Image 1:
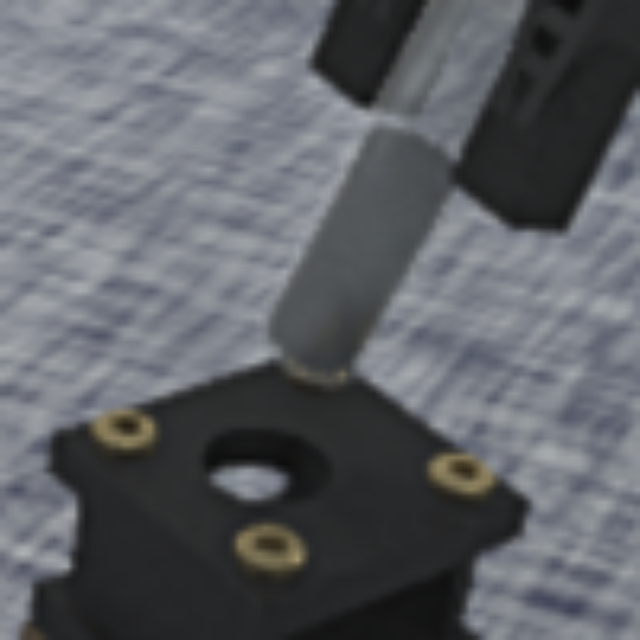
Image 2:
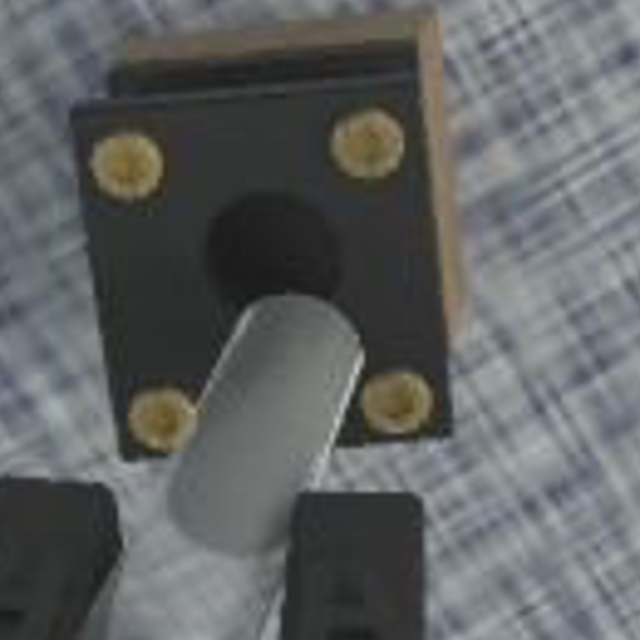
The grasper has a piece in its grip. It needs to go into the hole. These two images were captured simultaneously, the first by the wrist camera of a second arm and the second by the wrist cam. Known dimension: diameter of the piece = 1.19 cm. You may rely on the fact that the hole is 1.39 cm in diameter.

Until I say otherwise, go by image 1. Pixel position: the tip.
(304, 353)
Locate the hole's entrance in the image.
(267, 464)
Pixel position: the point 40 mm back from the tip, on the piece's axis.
(481, 36)
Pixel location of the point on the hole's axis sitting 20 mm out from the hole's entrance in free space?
(297, 302)
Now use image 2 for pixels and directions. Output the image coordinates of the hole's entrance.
(272, 257)
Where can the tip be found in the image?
(300, 343)
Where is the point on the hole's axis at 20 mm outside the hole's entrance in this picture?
(254, 324)
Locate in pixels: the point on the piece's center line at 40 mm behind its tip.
(176, 627)
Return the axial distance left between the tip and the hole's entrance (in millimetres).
10.7 mm
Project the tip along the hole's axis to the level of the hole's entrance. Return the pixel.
(306, 306)
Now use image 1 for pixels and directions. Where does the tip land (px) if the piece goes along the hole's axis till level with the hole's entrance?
(289, 437)
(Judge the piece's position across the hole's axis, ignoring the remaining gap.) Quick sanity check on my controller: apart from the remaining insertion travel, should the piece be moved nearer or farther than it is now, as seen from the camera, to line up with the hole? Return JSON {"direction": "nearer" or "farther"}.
{"direction": "nearer"}
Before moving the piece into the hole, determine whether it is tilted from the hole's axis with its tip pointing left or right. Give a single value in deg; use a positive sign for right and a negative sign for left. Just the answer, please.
-16
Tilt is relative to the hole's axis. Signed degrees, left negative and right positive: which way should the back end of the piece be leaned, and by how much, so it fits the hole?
-16°
